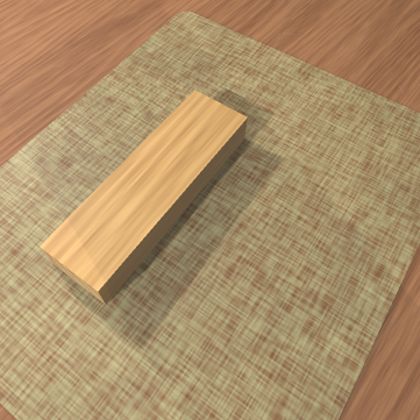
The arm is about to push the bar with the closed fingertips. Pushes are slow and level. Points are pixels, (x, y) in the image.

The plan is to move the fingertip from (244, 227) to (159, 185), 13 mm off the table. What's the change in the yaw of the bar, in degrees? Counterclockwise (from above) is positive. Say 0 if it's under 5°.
0
